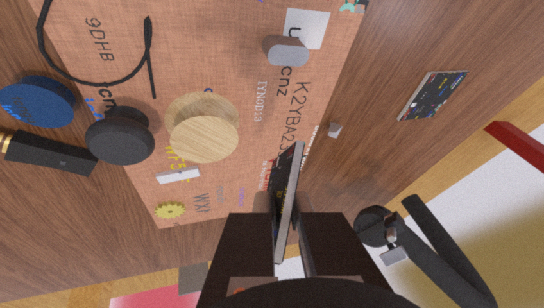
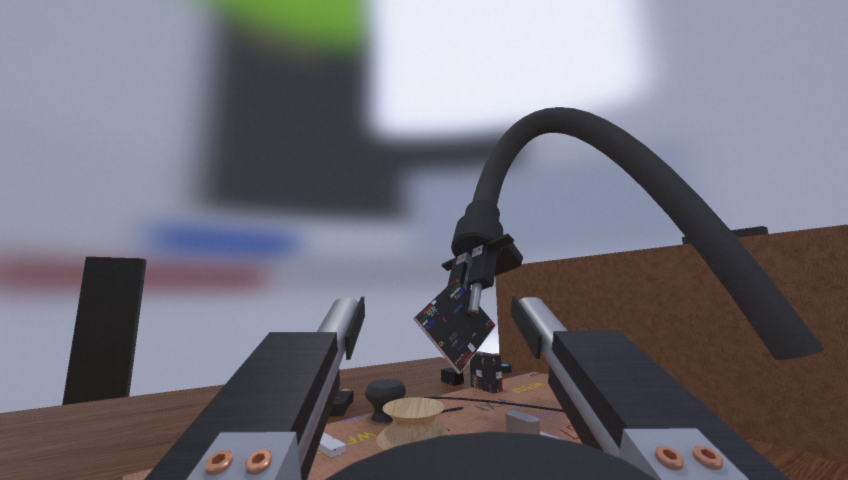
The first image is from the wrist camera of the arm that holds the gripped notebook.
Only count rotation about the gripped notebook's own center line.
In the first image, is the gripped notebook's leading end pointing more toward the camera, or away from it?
Away

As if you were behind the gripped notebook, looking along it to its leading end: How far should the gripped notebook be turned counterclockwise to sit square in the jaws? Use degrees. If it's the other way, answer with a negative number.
12

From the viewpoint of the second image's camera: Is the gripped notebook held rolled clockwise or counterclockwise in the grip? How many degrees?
12 degrees counterclockwise

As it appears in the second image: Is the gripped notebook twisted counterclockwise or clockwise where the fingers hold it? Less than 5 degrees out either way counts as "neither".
Counterclockwise
